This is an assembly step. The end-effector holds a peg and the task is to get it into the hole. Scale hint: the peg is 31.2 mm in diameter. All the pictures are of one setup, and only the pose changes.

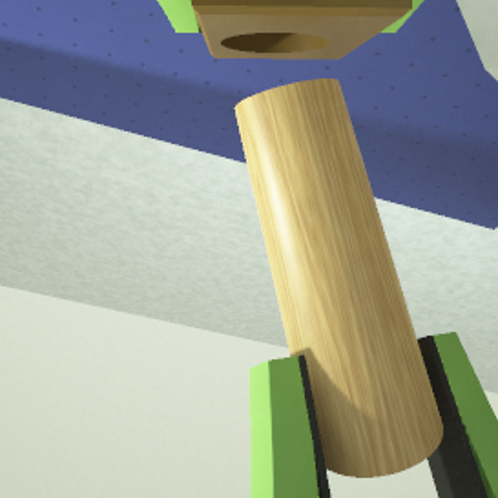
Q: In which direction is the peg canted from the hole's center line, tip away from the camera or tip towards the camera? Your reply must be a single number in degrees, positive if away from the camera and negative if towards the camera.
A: 7
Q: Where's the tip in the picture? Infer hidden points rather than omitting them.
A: x=286, y=96

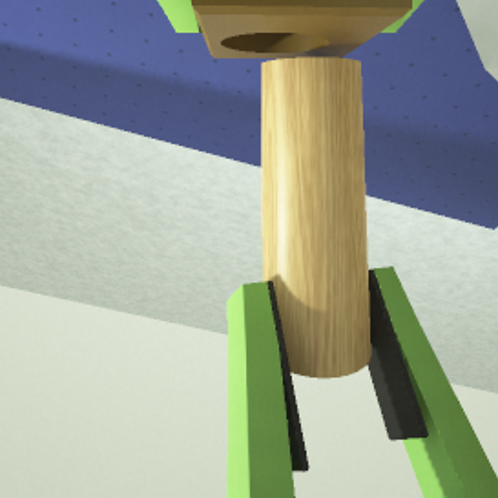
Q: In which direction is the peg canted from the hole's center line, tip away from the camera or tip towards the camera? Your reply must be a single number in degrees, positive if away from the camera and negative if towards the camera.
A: -1
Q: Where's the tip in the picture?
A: x=310, y=64
